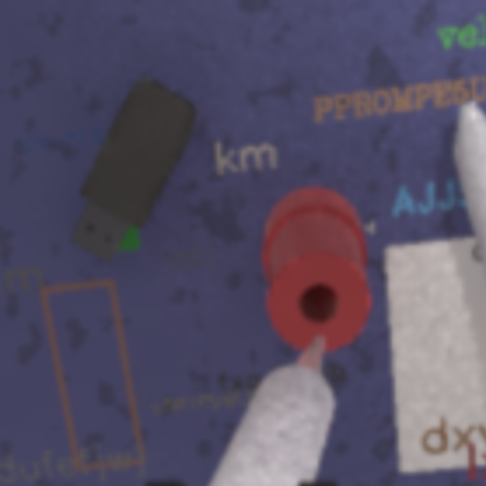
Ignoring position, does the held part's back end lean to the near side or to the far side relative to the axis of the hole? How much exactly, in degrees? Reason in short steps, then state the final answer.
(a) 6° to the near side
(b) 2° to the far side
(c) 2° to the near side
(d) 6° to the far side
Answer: If it were straight, the held part would be seen about 17° from end-on
It's seen about 15° from end-on
Its back end leans 17 - 15 = 2° to the near side, so its leading end points to the far side
Answer: c

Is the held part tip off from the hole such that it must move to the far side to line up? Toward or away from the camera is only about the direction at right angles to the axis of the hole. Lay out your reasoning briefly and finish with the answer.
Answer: Leading end at (319, 339), hole at (319, 303)
Gap along the axis ≈ 11.1 mm
Pushed straight in, it lands at (318, 324)
Its miss has a component of 20.9 px to the far side
Scale that way ≈ 4.59 px/mm
Offset = 20.9 / 4.59 = 4.6 mm
Answer: no

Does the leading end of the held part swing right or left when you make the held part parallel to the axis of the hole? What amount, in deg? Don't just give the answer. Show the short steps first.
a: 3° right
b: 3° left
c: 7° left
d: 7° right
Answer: Leading end at (319, 339)
50 mm back along its center line: (290, 414)
If it were straight, that would be at (326, 426)
The difference has a component of 34.8 px left
At about 6.01 px/mm, that's 34.8 / 6.01 = 5.8 mm
Its back end leans asin(5.8 / 50) = 7° that way, so its leading end points right
Answer: c

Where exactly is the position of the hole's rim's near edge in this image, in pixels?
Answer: (317, 283)

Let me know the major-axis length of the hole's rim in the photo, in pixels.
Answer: 40 px

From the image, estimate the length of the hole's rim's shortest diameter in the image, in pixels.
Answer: 39 px

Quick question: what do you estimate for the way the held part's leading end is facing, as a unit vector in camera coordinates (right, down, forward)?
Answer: [0.16, -0.40, 0.90]

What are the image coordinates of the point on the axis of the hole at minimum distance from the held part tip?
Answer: (320, 317)
